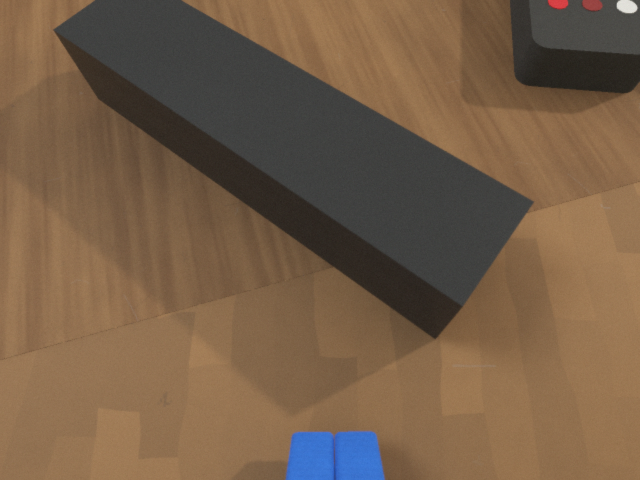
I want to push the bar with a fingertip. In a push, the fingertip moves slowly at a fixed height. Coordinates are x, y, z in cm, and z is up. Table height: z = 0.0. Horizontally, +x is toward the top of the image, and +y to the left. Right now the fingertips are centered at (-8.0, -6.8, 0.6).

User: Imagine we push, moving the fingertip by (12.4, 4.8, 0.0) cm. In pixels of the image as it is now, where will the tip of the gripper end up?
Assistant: (199, 88)

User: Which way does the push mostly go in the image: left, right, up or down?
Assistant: up

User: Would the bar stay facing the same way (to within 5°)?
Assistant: No.

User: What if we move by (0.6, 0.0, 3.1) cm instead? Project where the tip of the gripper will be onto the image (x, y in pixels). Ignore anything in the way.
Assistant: (334, 423)
